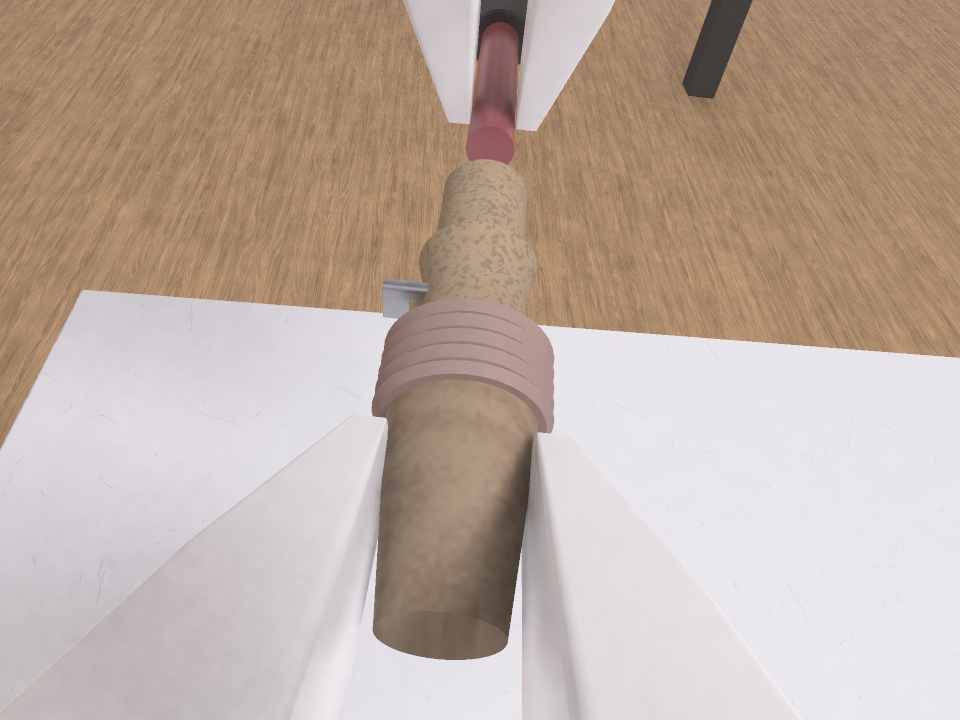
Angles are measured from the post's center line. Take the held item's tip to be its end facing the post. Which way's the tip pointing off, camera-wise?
Toward the camera.

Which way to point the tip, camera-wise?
Away from the camera.

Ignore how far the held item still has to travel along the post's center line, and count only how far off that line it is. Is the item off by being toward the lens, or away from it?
Toward the lens, 1 mm.

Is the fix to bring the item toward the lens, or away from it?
Away from the lens, 1 mm.
